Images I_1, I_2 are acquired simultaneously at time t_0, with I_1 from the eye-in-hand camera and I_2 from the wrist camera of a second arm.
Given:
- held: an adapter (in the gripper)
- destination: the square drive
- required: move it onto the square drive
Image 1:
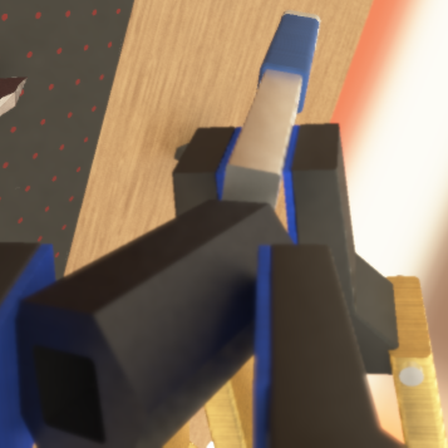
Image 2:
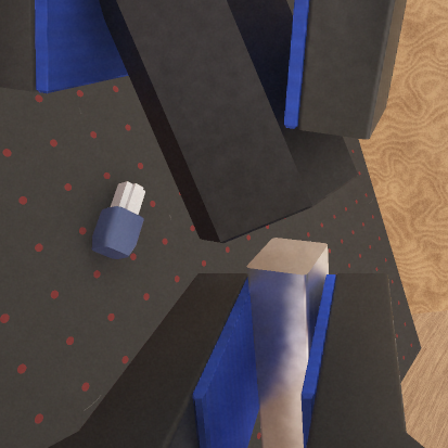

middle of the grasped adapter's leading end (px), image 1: (246, 260)
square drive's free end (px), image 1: (250, 192)
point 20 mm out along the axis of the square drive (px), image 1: (228, 263)
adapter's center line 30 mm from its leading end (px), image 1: (115, 358)
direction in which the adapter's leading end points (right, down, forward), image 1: [0.48, -0.14, 0.86]
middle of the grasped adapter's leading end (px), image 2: (279, 208)
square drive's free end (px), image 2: (288, 255)
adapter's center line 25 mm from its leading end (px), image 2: (206, 35)
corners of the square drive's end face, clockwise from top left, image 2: (273, 237), (328, 243), (306, 275), (245, 267)
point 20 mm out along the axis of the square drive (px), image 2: (281, 128)
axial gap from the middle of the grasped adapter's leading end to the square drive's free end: 10.6 mm
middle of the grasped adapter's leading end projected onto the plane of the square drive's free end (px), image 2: (284, 277)
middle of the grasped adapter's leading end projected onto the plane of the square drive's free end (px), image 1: (256, 224)
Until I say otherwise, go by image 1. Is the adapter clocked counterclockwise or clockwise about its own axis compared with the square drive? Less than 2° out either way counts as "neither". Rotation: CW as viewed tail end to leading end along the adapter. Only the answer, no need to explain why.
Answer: counterclockwise
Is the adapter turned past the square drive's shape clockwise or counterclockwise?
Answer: counterclockwise
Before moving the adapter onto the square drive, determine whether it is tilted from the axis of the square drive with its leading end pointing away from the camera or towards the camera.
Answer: away
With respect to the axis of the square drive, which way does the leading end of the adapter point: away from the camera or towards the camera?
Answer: away
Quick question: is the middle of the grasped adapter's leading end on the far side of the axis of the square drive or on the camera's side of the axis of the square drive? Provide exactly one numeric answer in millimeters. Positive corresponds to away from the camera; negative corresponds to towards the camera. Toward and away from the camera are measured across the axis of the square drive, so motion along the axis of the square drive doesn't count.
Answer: 5.7
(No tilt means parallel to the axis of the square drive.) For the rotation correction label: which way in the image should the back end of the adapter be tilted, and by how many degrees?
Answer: Right, 24°
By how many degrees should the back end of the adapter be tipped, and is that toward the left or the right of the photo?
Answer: 24°, toward the right.
